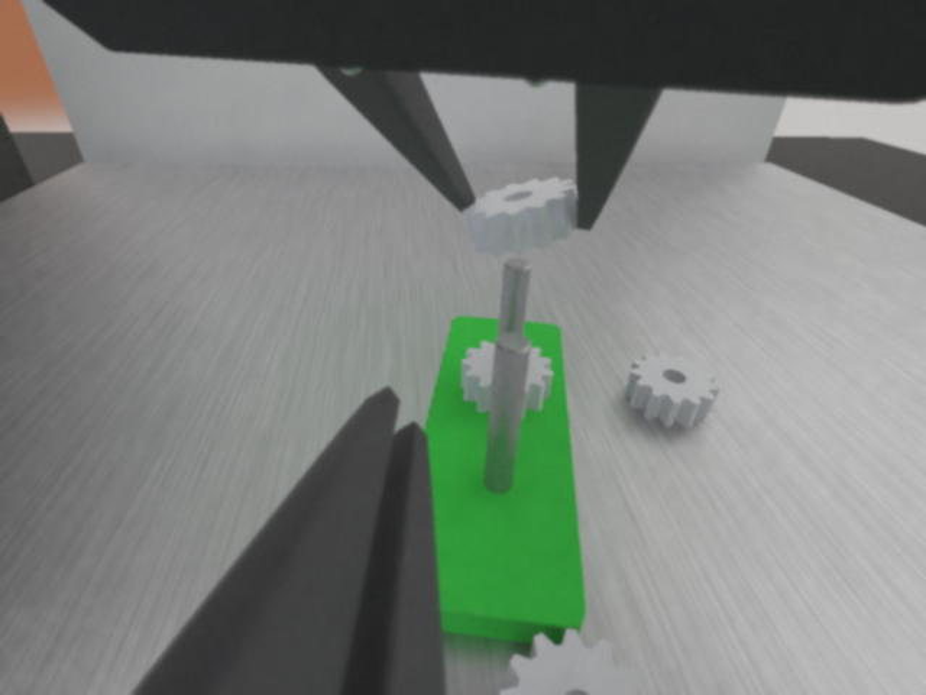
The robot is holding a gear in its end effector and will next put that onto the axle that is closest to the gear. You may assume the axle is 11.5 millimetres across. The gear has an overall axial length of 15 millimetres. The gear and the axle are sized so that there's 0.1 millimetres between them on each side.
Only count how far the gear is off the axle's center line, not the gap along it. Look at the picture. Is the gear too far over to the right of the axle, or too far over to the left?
right
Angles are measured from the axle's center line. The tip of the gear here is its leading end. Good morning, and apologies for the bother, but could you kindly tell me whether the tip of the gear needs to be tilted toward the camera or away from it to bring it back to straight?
Away
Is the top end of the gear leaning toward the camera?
No
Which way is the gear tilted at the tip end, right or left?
Right
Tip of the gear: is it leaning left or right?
Right.
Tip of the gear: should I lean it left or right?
Left.
